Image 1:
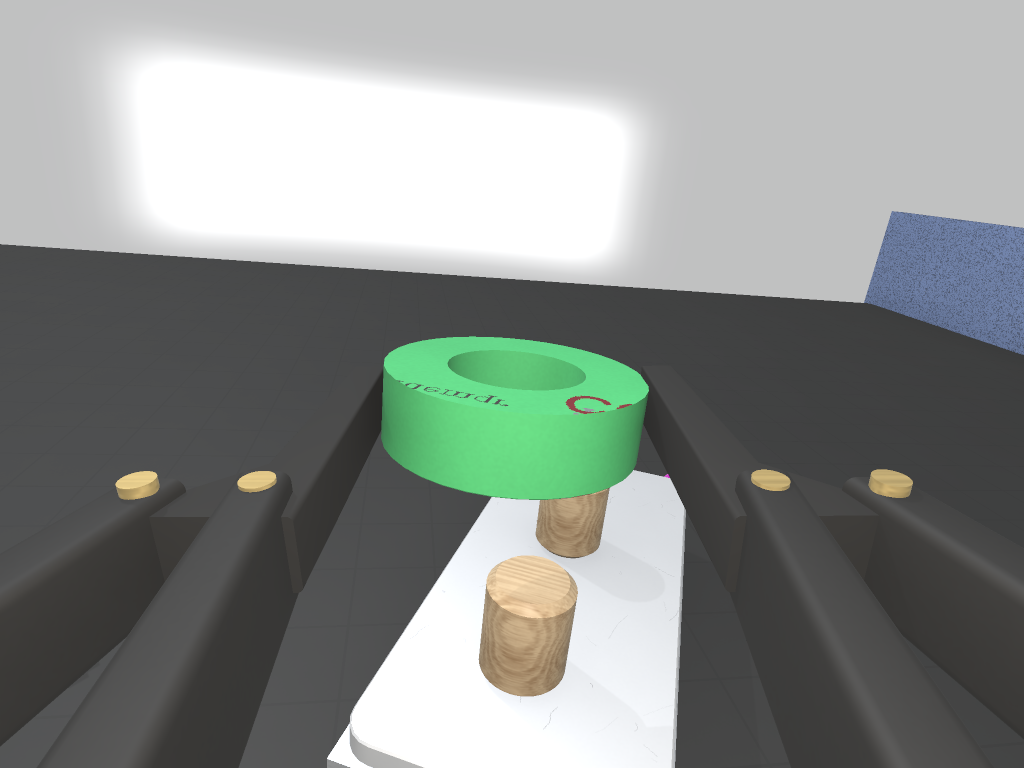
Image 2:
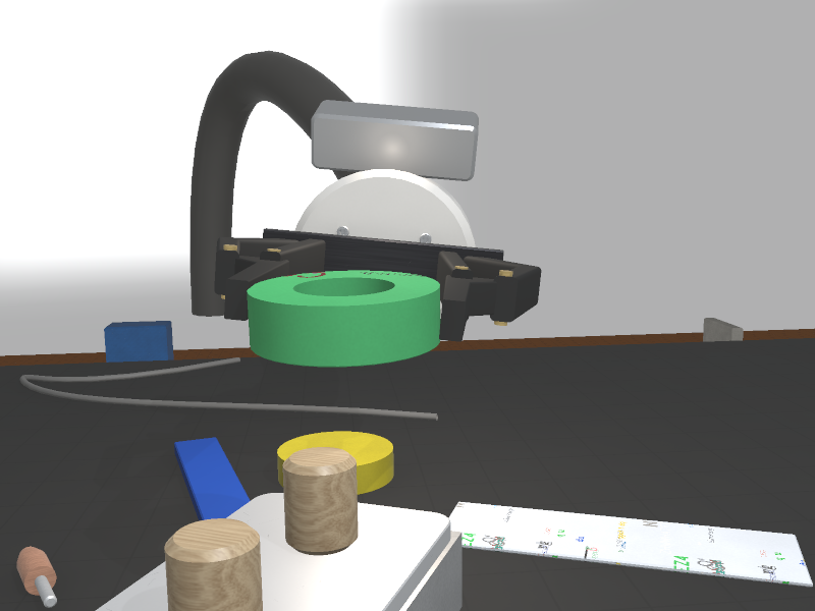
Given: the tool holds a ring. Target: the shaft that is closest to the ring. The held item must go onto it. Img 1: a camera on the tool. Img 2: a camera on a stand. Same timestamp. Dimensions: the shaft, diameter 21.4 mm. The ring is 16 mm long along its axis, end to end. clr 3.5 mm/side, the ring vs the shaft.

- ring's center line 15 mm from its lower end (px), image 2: x=344, y=289
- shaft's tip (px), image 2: x=319, y=456
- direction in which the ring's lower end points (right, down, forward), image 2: [0.02, 0.98, 0.21]
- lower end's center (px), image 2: x=346, y=341
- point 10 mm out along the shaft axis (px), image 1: x=537, y=542
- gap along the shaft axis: 34 mm

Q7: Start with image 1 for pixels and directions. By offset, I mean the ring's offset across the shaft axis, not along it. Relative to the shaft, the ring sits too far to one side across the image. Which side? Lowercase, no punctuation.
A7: left

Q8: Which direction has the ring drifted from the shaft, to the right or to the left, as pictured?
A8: It has drifted to the left.
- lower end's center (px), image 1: x=509, y=439
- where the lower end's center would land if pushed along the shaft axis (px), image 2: x=349, y=457
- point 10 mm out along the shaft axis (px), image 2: x=318, y=423
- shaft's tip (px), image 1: x=533, y=578
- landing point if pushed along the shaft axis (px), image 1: x=495, y=572

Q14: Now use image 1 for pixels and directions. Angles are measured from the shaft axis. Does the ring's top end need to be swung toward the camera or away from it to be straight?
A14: The top end needs to be swung toward the camera.

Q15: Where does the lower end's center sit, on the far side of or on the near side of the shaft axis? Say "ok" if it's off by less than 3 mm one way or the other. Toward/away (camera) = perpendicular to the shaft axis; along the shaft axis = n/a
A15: ok
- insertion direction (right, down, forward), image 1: [-0.10, 0.93, 0.35]
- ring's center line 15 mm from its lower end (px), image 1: x=516, y=372
